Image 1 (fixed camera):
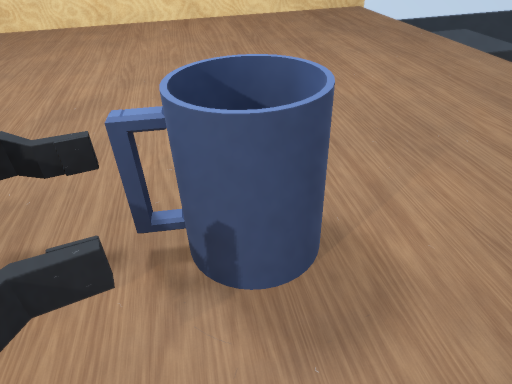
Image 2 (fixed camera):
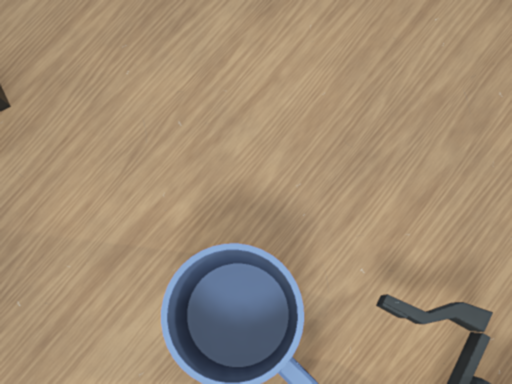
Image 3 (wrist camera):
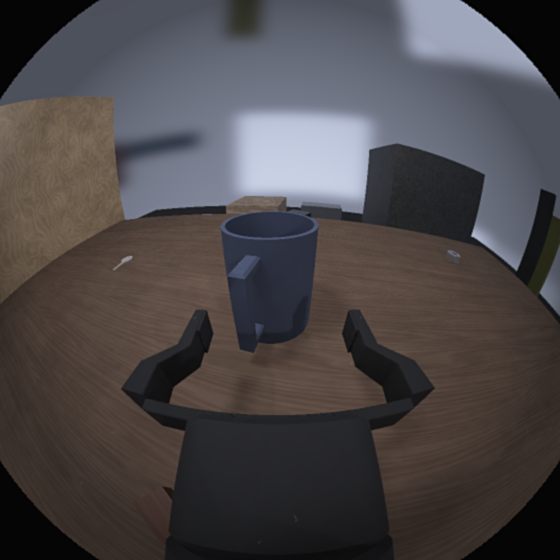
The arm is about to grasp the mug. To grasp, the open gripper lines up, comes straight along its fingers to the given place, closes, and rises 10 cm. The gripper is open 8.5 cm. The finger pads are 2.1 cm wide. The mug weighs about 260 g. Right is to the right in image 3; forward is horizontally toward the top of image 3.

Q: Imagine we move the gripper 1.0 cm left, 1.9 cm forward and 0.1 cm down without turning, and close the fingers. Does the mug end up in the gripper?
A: Yes.
